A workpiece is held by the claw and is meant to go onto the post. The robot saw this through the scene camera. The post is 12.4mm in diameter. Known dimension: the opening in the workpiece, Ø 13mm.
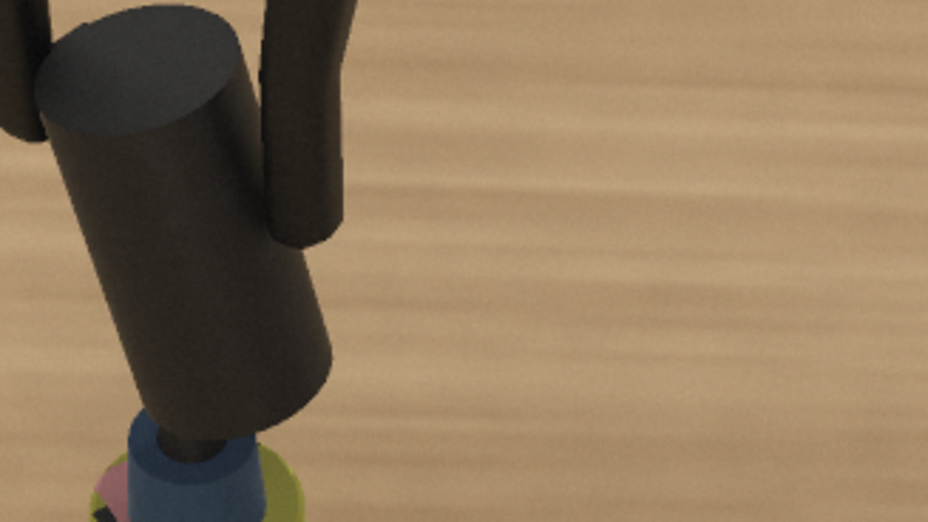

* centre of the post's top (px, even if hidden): (188, 390)
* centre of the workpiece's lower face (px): (237, 375)
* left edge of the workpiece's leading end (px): (141, 395)
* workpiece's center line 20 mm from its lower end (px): (178, 195)
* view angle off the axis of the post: 42 deg
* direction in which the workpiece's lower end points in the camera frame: [0.16, 0.70, 0.70]
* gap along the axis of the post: 2.1 mm
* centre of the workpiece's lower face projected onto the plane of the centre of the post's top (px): (238, 391)
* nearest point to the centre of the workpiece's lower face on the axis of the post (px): (187, 374)
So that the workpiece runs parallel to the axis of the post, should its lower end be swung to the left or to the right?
left
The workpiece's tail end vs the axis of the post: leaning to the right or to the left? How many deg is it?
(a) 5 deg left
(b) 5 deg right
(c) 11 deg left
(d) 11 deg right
c
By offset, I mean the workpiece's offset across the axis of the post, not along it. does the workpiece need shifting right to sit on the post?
no
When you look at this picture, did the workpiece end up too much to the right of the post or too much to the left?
right
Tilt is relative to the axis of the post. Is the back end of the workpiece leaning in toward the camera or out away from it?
away
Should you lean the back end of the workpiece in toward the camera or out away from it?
toward
